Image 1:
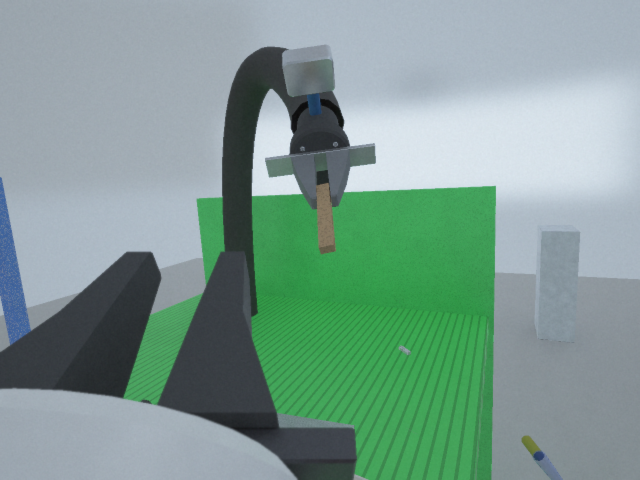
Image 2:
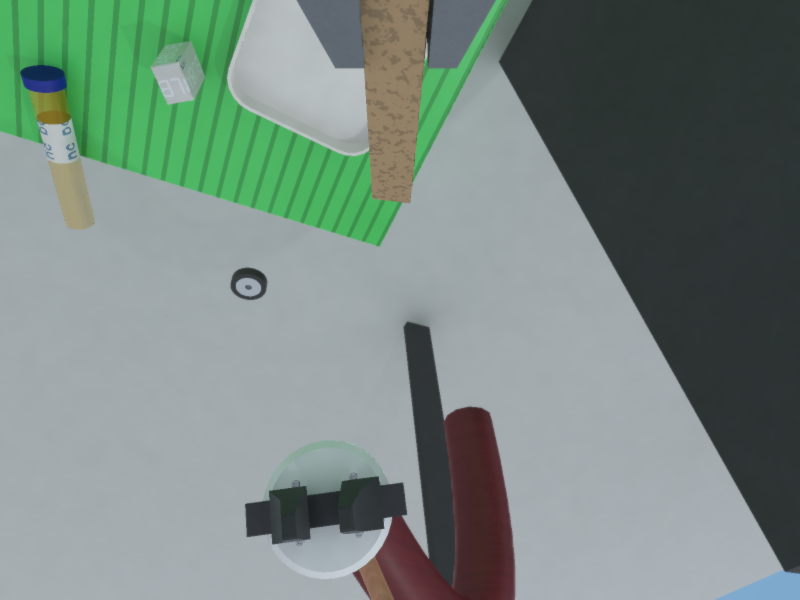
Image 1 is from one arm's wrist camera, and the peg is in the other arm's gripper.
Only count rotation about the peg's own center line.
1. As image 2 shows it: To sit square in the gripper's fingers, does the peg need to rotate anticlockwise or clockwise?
anticlockwise
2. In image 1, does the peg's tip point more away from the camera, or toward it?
toward
